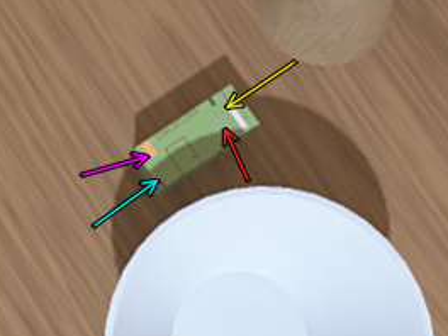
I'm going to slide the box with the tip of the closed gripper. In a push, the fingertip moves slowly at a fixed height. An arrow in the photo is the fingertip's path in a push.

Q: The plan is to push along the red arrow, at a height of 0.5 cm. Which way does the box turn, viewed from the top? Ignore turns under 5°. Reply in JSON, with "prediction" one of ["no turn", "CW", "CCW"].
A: {"prediction": "CCW"}
